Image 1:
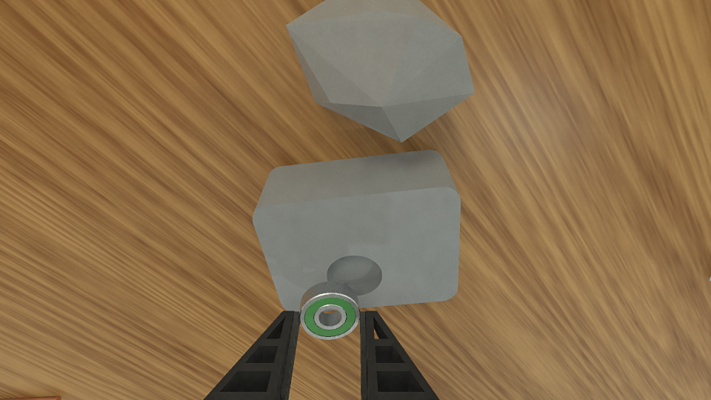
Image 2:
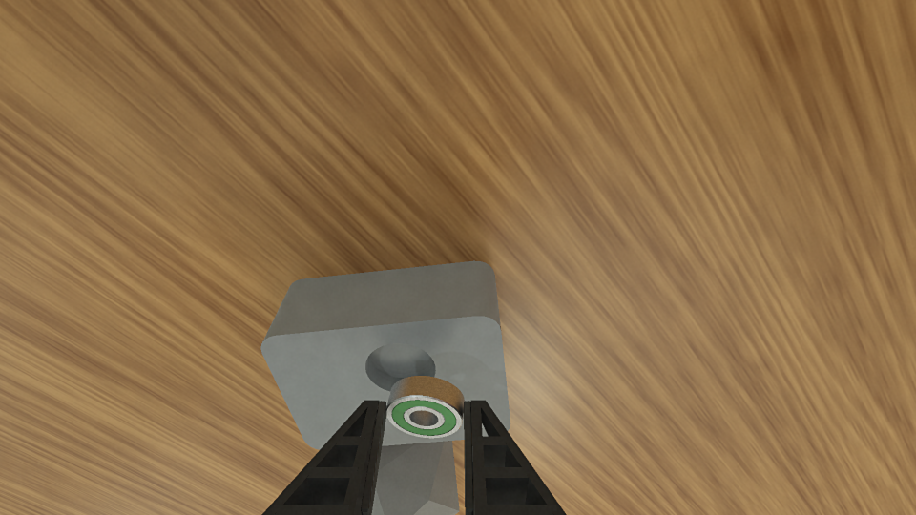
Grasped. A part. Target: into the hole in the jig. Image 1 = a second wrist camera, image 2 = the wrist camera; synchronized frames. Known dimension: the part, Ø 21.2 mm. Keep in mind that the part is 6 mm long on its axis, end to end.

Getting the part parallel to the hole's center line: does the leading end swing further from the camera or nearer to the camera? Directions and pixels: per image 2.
Further
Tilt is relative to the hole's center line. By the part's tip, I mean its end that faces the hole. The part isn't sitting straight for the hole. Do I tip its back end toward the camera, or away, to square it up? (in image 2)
Toward
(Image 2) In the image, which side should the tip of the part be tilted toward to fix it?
Left
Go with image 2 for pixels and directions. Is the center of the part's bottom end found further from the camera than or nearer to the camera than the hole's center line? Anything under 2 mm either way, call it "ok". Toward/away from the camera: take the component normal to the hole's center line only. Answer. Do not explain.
Nearer
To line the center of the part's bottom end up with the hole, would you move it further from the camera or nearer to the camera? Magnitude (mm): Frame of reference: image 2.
Further, 2.7 mm
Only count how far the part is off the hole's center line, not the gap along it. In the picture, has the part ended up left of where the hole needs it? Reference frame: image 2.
No
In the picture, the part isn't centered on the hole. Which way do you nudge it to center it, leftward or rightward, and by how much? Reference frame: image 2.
Leftward, 8.7 mm
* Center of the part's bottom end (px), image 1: (329, 304)
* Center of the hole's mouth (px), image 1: (354, 276)
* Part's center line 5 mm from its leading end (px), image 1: (330, 314)
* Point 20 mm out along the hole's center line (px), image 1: (354, 318)
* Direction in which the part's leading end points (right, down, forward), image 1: [-0.10, -0.43, 0.90]
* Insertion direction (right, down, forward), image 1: [0.00, -0.55, 0.84]
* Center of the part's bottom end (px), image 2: (427, 398)
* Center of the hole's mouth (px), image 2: (400, 369)
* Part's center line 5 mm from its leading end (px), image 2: (424, 413)
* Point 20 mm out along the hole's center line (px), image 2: (393, 423)
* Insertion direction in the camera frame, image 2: [0.00, -0.55, 0.84]
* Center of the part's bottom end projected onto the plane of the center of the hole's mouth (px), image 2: (429, 365)
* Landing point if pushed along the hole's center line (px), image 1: (331, 279)
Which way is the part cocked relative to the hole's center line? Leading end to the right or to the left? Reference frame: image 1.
Left
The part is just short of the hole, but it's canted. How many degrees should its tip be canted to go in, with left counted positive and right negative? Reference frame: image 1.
-5°
